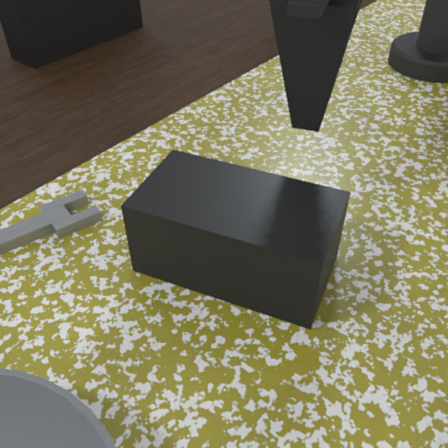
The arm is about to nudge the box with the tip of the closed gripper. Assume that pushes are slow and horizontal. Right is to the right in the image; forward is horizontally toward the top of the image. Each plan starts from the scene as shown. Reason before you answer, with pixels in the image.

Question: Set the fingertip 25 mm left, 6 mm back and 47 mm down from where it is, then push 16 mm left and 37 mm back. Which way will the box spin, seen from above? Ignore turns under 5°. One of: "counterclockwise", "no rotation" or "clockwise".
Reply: Center of mass: (236, 233)
Path: (262, 193) to (239, 231)
Looking along the push, its line passes 1 mm right of the center of mass.
That leaves almost no lever to turn it.
Answer: no rotation

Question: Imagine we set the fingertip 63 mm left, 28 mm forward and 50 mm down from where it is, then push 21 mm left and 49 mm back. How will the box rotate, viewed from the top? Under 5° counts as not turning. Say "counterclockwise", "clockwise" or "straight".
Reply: Center of mass: (236, 233)
Path: (206, 167) to (171, 212)
Looking along the push, its line passes 49 mm right of the center of mass.
Pushing on the right turns it counterclockwise.
Answer: counterclockwise

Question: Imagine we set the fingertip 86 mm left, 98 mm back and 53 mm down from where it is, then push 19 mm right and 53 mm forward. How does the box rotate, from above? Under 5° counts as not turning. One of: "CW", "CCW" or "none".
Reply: Center of mass: (236, 233)
Path: (157, 311) to (196, 242)
Looking along the push, its line passes 25 mm left of the center of mass.
Pushing on the left turns it clockwise.
Answer: CW
